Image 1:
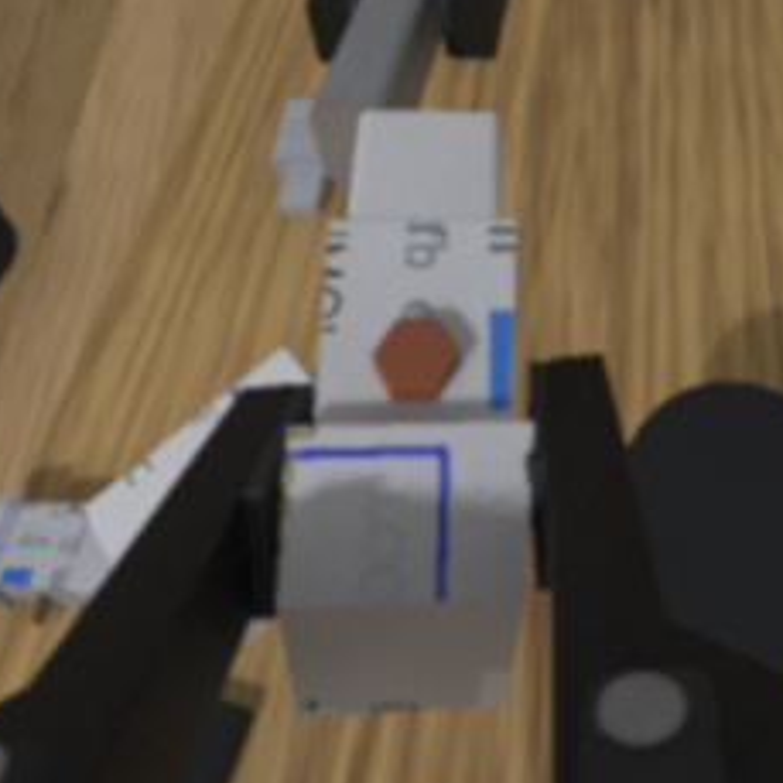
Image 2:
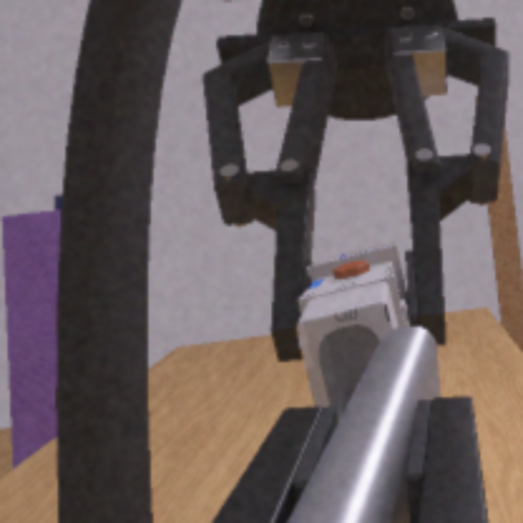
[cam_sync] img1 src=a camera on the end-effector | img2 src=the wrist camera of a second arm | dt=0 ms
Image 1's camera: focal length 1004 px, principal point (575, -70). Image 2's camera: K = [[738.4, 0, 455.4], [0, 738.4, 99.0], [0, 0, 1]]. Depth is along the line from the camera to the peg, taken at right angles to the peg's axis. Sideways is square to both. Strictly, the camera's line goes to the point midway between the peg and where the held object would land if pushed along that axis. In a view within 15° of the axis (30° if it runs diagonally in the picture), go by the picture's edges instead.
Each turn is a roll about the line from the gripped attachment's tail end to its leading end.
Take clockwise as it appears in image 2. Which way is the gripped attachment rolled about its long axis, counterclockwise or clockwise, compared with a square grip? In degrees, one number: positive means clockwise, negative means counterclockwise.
-8
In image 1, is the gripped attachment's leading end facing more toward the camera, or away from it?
Away
